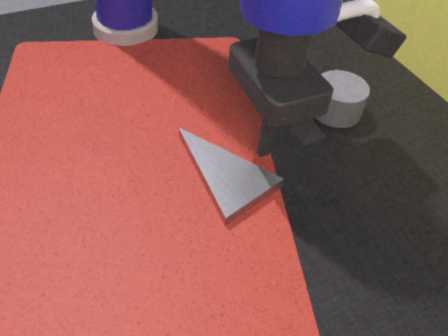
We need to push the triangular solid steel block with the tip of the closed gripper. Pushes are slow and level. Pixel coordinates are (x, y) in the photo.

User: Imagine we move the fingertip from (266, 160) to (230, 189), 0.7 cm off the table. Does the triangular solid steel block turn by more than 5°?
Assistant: Yes.
